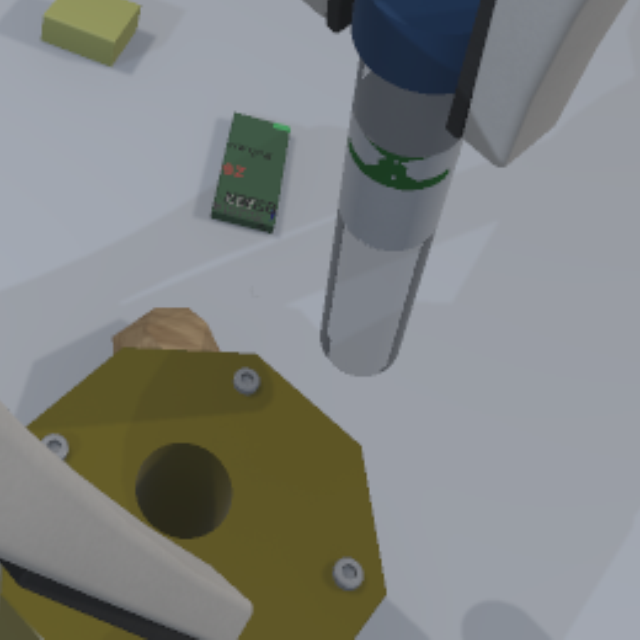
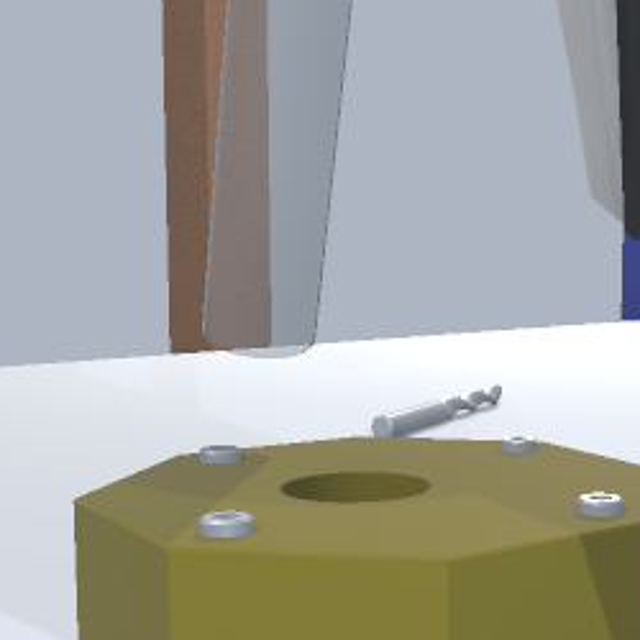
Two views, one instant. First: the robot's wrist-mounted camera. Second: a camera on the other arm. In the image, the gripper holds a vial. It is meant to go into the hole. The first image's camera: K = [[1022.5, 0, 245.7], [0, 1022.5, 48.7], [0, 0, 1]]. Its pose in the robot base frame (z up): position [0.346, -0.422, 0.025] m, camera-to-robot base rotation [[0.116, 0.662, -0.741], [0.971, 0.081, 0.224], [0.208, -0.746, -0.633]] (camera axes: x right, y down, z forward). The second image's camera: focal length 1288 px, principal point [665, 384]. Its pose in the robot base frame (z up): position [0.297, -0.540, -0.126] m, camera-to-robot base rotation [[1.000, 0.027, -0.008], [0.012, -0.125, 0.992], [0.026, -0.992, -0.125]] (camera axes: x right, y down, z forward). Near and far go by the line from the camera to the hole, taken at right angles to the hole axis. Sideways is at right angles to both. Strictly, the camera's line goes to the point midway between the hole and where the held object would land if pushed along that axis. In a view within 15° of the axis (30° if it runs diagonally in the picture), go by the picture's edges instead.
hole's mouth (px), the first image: [184, 489]
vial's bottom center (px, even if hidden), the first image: [359, 339]
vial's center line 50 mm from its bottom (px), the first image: [386, 219]
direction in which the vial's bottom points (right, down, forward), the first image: [0.00, 0.62, 0.79]
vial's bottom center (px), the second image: [259, 340]
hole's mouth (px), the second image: [356, 486]
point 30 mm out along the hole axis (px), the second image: [355, 242]
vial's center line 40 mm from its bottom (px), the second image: [284, 72]
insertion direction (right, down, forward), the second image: [-0.03, 0.99, 0.13]
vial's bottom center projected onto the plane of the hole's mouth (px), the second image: [260, 434]
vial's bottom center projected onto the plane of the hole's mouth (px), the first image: [340, 377]
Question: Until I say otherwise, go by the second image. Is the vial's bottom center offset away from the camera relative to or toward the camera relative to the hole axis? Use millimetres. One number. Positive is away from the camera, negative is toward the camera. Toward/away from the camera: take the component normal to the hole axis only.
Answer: +40.4
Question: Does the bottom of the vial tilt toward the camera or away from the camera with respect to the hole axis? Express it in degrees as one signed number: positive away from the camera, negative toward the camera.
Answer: +15
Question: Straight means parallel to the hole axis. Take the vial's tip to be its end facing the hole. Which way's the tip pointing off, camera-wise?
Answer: Away from the camera.
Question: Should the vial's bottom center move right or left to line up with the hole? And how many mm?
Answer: right, 12.5 mm
